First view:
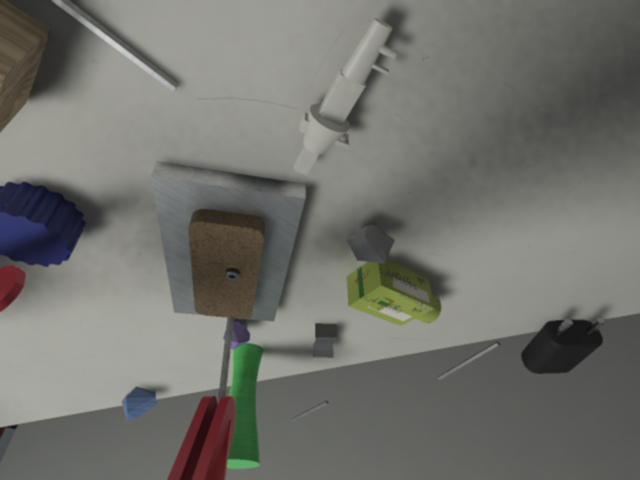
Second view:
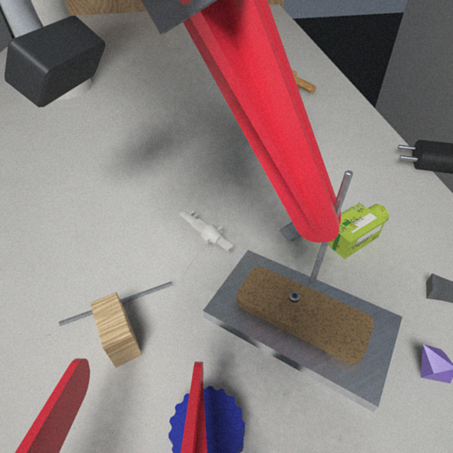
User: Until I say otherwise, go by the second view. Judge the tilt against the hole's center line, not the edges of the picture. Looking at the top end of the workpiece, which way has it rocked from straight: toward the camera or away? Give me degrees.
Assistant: Away from the camera, 2°
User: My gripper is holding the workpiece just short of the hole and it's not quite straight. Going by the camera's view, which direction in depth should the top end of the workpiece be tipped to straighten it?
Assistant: Toward the camera
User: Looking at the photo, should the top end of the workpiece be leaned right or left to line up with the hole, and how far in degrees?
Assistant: Left, 3°
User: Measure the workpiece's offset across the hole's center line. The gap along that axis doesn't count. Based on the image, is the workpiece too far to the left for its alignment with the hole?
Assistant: No
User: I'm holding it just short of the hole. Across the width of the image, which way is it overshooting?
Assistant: To the right.
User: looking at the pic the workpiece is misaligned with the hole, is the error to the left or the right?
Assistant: to the right
